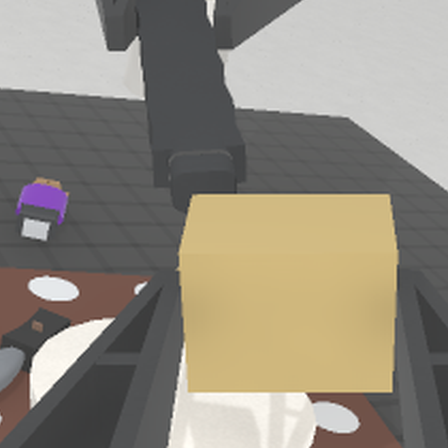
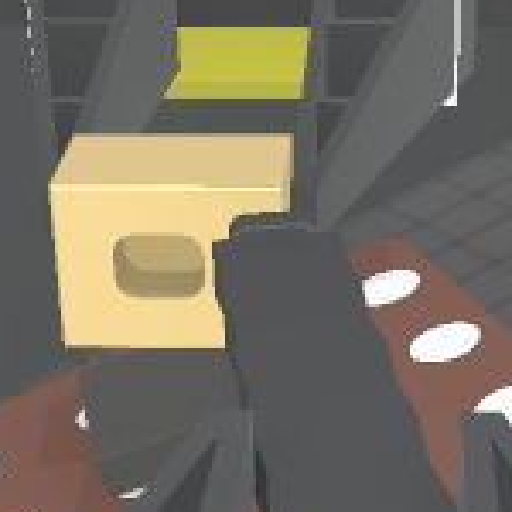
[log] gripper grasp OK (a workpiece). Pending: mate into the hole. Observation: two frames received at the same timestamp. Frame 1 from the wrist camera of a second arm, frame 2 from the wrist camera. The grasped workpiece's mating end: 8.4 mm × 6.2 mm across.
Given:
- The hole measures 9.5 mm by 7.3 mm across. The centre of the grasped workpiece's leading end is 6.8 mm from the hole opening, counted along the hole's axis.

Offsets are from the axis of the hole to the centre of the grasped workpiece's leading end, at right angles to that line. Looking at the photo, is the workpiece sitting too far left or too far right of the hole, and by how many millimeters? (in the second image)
Too far right, 10.3 mm
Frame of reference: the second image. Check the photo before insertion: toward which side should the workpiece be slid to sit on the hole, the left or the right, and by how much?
The left, 10.3 mm
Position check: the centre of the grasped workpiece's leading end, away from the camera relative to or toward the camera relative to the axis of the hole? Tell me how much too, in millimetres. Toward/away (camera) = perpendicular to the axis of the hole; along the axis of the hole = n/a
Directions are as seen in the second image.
toward, 9.0 mm
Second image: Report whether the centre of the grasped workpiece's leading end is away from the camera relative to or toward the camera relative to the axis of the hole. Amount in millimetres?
toward, 9.0 mm
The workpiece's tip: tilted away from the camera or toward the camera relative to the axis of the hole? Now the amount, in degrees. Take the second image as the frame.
away, 7 degrees
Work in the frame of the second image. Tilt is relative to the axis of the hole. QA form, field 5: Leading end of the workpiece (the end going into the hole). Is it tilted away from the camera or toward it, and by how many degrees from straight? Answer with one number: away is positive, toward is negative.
7°
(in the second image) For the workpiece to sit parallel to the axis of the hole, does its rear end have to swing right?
no
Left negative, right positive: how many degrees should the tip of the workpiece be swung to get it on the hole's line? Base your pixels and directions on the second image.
8°
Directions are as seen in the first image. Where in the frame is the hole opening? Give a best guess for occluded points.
[300, 257]
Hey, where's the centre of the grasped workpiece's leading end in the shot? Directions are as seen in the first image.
[204, 191]
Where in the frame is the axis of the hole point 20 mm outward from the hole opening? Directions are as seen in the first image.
[302, 191]
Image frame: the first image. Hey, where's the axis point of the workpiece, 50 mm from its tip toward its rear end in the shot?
[177, 49]
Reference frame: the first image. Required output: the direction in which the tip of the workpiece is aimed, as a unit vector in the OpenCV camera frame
[0.16, 0.55, -0.82]
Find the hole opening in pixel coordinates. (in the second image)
[159, 266]
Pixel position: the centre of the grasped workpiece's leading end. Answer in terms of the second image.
[270, 240]
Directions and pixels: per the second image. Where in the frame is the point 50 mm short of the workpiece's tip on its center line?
[335, 452]
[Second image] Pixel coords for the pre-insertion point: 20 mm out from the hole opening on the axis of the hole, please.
[132, 351]
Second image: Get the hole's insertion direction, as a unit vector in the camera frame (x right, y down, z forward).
[0.02, -0.49, 0.87]
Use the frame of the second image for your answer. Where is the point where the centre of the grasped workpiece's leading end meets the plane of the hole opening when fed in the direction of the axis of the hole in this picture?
[275, 214]
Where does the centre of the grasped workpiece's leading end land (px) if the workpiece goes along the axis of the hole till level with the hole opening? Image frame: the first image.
[199, 214]
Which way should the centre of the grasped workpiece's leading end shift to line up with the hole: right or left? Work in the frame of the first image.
right
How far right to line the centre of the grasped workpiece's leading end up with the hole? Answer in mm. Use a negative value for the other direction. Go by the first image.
13.0
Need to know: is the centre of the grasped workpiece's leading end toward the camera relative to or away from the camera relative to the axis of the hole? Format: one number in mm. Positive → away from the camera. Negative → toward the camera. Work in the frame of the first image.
-4.2
